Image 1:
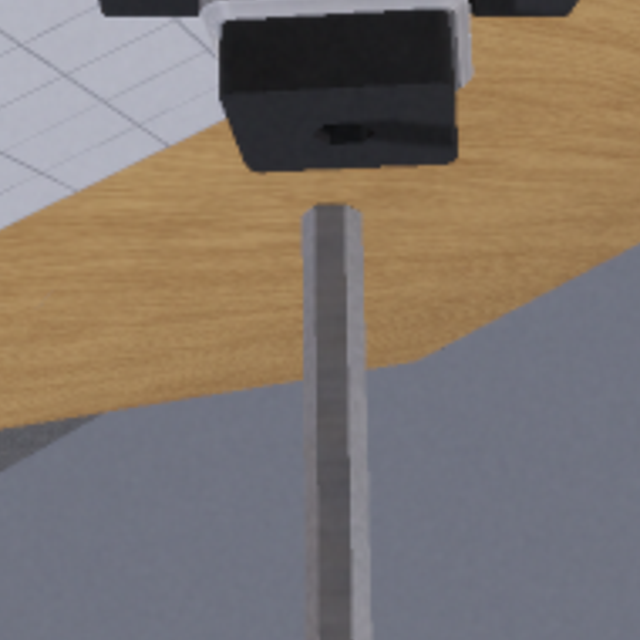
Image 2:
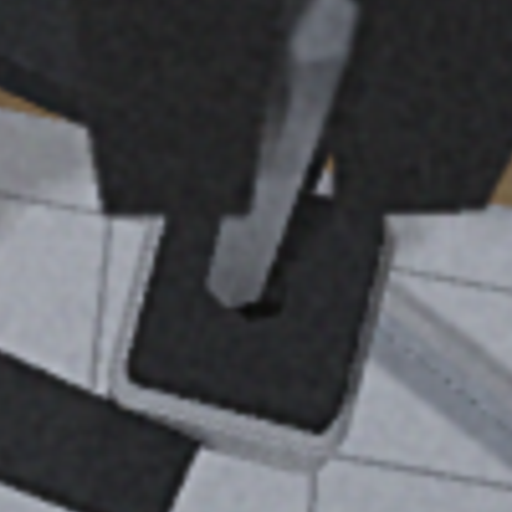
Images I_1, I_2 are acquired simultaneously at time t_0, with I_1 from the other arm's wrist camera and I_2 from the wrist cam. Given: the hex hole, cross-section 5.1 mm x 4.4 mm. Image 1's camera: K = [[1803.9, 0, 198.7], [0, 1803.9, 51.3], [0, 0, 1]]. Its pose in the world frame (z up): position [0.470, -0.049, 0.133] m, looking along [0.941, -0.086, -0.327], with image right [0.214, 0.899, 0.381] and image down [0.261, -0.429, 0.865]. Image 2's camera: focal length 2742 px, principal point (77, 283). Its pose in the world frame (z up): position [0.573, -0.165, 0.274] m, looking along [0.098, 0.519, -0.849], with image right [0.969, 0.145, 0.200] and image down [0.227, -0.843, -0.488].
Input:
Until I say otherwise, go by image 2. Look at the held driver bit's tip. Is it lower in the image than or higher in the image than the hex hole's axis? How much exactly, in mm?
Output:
0.3 mm lower
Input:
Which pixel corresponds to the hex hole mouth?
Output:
(258, 290)
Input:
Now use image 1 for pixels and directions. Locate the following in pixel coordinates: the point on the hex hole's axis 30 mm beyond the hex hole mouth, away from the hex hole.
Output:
(352, 523)
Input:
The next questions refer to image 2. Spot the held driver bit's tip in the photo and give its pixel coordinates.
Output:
(235, 279)
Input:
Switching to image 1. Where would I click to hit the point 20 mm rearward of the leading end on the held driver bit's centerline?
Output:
(336, 475)
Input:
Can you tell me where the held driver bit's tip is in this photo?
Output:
(331, 210)
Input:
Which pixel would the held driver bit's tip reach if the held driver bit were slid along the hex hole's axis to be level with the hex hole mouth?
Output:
(330, 125)
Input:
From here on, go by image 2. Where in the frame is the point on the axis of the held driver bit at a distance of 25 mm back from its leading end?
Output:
(255, 215)
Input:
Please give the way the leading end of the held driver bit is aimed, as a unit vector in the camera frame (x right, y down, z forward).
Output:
[0.01, 0.17, 0.99]
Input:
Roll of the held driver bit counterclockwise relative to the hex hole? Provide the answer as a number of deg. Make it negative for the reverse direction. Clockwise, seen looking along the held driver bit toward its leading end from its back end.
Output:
0.0
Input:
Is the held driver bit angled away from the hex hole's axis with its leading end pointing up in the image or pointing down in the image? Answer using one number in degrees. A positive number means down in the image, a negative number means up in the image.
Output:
-0.3
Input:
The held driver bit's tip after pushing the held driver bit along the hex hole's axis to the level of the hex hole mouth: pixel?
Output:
(231, 295)
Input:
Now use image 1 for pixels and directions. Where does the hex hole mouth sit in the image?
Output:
(343, 133)
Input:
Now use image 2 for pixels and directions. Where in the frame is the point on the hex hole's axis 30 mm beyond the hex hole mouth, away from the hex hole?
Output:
(283, 214)
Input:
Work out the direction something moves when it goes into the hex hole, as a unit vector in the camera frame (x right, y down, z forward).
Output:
[0.01, 0.17, 0.99]
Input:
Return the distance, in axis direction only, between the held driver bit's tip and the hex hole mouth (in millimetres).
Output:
6.9
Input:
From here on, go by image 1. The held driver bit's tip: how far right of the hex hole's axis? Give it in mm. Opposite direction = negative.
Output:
-1.0
